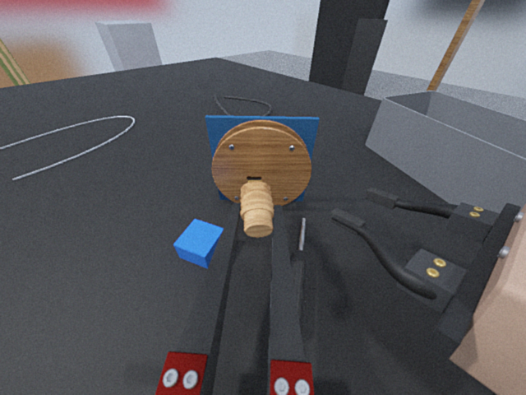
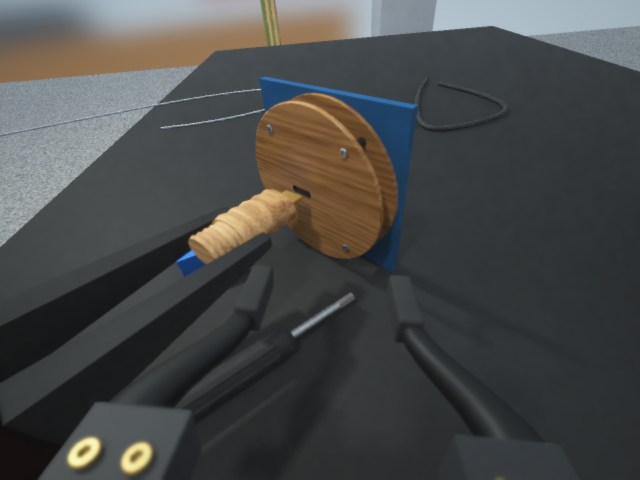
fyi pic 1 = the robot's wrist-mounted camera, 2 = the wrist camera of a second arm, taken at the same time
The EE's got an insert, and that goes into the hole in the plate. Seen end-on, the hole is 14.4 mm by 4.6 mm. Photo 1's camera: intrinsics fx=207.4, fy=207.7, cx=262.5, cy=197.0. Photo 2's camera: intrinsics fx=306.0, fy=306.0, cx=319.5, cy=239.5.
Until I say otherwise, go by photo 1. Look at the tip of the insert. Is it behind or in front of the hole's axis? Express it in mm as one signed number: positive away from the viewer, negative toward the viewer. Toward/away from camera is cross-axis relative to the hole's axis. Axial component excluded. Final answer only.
-1.8

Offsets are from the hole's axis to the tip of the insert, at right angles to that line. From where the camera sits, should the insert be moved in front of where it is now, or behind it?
behind

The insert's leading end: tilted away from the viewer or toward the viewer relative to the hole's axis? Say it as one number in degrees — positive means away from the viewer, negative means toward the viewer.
+5

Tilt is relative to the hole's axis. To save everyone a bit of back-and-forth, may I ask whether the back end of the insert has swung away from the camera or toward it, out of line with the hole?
Toward

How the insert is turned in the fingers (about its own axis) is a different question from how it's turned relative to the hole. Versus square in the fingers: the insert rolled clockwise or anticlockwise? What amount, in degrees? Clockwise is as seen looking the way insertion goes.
anticlockwise, 1°
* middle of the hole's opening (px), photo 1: [254, 178]
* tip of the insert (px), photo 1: [255, 181]
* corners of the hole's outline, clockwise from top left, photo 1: [246, 176], [261, 176], [261, 180], [246, 180]
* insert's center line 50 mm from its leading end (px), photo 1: [257, 219]
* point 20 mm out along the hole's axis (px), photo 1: [253, 192]
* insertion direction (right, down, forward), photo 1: [0.01, -0.68, 0.73]
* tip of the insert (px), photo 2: [294, 195]
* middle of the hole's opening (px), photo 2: [301, 191]
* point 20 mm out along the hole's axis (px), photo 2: [276, 208]
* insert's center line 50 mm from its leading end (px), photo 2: [222, 239]
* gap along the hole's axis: 6.9 mm
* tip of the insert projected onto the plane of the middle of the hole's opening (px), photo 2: [302, 189]
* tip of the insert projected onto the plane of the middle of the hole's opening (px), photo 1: [255, 176]
